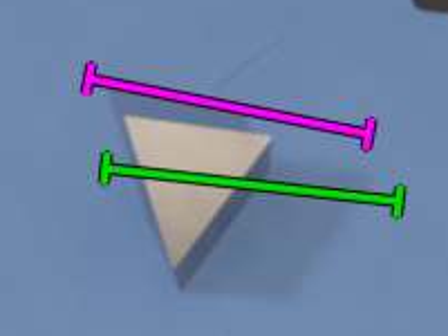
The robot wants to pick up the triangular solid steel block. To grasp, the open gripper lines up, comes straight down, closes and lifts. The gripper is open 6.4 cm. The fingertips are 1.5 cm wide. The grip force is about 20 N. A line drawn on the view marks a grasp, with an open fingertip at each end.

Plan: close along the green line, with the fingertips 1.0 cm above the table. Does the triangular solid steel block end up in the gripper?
Yes
